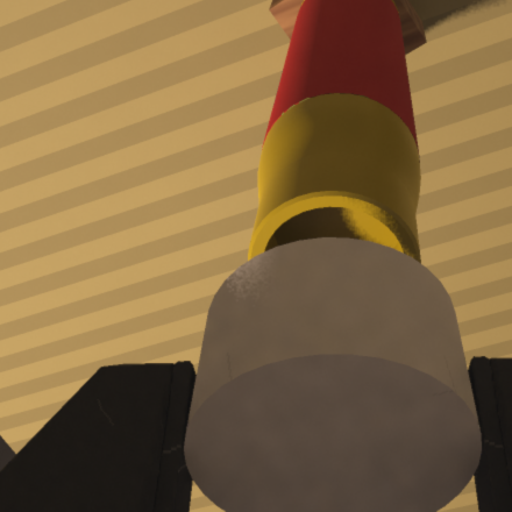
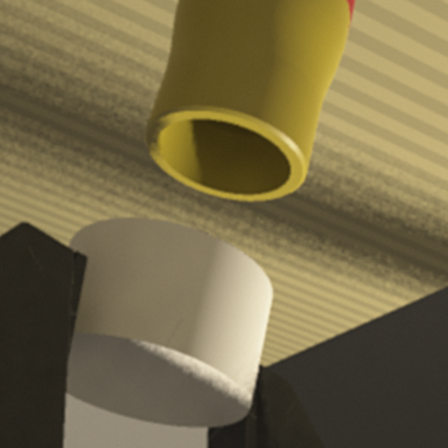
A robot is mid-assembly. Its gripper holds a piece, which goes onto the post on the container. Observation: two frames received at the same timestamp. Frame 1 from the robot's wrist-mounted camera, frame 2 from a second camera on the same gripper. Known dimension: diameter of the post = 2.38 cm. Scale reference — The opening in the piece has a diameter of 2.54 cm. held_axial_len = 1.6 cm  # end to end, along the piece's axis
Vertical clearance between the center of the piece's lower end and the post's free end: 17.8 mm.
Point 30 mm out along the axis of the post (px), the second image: (168, 359)
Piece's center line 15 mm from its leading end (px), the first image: (333, 449)
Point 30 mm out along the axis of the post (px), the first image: (323, 446)
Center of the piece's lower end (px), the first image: (331, 332)
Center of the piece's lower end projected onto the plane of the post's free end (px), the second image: (202, 164)
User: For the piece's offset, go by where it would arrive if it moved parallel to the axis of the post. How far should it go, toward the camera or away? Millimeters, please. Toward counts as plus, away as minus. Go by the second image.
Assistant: +3.1 mm
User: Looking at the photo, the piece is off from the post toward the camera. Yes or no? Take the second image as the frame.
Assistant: No
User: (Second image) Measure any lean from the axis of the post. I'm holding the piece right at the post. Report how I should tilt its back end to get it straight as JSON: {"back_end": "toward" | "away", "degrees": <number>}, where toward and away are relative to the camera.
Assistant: {"back_end": "away", "degrees": 5}
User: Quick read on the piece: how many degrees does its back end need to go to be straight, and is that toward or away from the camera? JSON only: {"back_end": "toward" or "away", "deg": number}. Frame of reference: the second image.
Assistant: {"back_end": "away", "deg": 5}
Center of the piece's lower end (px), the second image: (170, 274)
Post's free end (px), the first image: (333, 267)
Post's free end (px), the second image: (224, 159)
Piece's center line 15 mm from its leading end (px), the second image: (140, 378)
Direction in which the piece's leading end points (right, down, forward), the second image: [0.19, -0.81, 0.56]
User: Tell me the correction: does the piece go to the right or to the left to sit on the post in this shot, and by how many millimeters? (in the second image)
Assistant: To the right, 2.7 millimeters
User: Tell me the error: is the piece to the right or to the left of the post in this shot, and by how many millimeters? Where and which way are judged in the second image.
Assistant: To the left, 2.7 millimeters
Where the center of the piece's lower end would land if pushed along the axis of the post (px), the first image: (336, 242)
